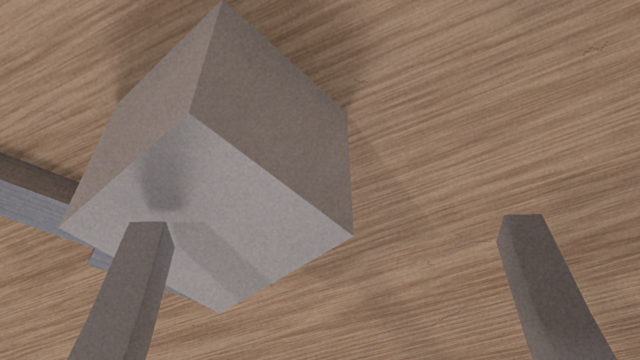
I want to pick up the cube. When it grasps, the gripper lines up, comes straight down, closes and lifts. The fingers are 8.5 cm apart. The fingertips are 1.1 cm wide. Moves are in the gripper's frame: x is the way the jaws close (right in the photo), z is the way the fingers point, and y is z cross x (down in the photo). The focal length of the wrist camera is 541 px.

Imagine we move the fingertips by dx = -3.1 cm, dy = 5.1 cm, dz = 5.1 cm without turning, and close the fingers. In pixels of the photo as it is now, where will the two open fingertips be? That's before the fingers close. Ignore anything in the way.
[147, 221] and [362, 217]

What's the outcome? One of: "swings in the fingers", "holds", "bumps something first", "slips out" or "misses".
slips out

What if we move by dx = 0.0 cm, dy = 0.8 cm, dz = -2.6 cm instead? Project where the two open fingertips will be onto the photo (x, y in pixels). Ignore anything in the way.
[155, 341] and [519, 336]

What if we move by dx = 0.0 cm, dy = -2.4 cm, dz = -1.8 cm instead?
[126, 225] and [544, 217]

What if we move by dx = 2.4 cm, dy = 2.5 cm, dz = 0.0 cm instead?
[270, 290] and [565, 285]
